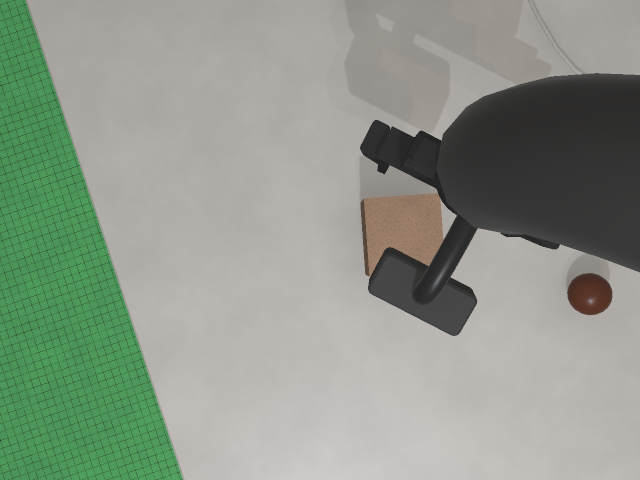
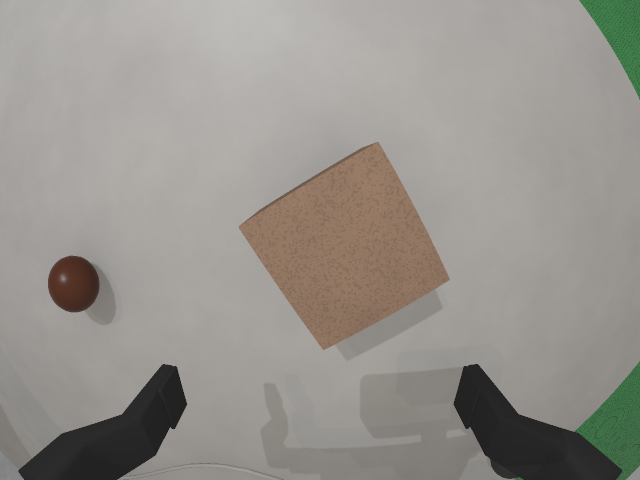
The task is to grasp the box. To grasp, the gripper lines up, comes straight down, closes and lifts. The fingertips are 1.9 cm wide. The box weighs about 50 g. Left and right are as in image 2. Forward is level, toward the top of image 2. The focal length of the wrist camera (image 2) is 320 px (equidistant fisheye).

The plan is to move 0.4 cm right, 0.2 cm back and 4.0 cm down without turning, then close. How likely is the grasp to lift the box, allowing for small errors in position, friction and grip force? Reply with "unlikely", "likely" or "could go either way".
unlikely
